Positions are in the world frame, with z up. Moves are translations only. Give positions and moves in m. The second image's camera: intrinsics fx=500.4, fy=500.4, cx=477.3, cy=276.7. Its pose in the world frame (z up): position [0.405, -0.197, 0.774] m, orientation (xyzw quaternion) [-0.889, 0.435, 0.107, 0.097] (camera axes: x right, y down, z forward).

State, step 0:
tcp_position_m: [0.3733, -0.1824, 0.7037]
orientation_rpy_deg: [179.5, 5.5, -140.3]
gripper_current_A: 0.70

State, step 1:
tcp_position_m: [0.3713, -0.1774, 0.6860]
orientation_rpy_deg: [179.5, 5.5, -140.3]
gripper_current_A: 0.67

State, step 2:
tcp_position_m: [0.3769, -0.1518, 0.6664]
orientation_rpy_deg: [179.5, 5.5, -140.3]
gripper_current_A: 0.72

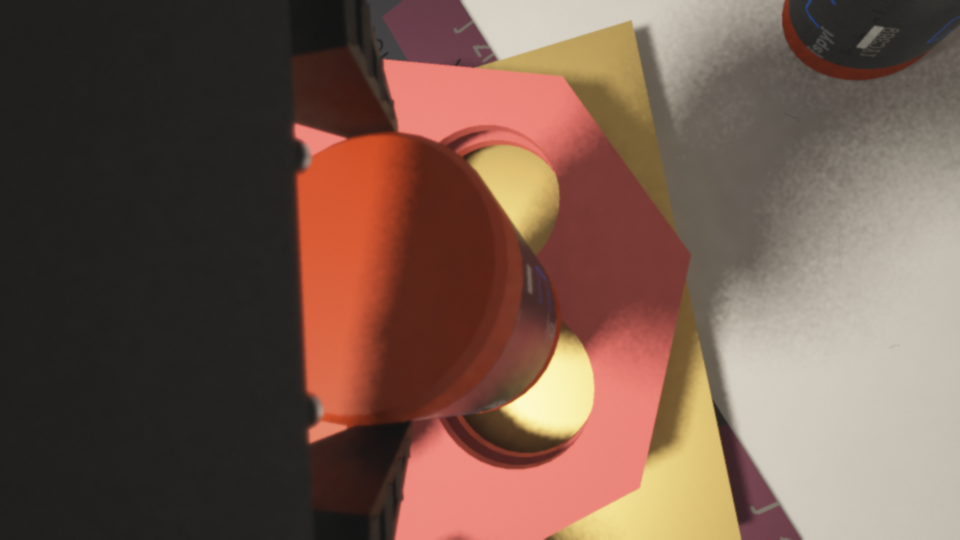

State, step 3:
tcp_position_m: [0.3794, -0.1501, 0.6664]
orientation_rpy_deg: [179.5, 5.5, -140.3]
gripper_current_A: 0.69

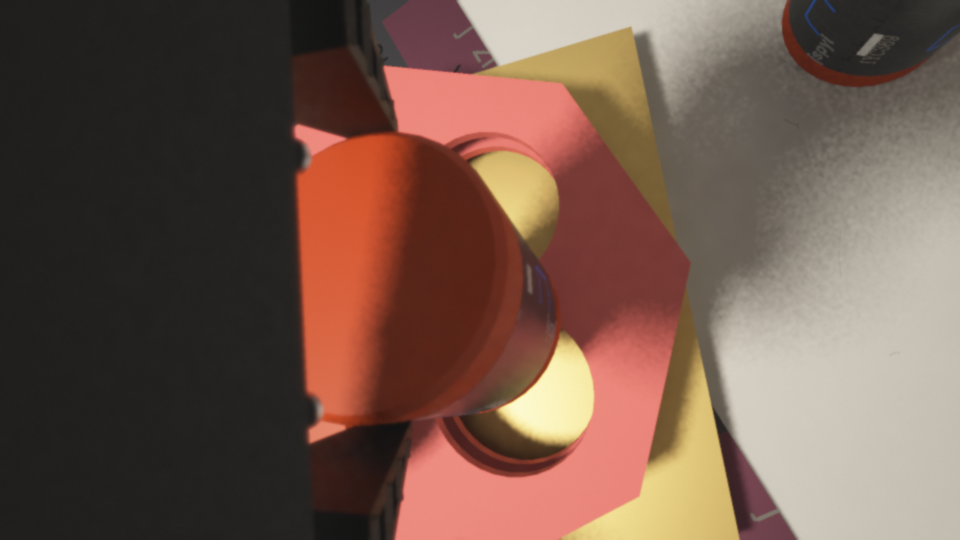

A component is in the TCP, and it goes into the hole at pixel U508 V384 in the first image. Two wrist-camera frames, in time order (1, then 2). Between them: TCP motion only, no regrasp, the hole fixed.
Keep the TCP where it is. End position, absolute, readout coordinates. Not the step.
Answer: [0.3794, -0.1501, 0.6664]
